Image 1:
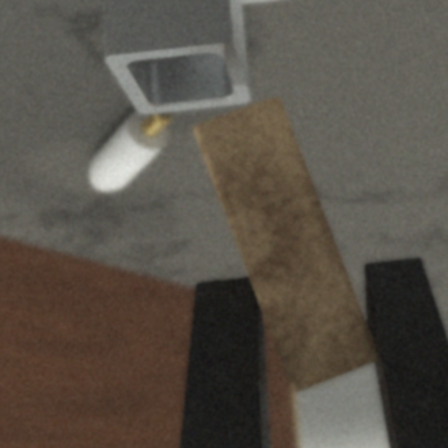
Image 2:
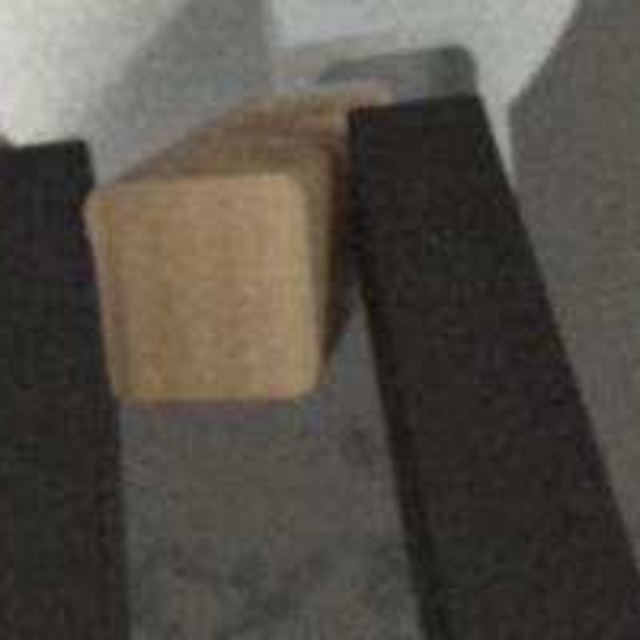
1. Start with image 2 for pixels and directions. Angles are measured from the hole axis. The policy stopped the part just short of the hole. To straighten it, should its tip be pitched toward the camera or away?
Its tip should be pitched toward the camera.
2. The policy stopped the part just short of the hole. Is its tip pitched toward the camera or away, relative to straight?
Its tip is pitched away from the camera.
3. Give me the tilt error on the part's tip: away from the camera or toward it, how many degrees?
Away from the camera, 15°
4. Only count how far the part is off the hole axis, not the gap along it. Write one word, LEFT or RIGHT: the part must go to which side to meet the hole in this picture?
RIGHT
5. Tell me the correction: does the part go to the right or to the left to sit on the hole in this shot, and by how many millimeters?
To the right, 7.2 millimeters
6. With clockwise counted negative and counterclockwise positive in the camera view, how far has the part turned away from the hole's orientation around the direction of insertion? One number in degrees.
-2°
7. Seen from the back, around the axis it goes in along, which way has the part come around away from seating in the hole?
Clockwise
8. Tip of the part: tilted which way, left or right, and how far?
11° to the right
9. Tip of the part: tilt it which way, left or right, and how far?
11° to the left
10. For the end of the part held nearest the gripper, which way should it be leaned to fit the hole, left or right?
right
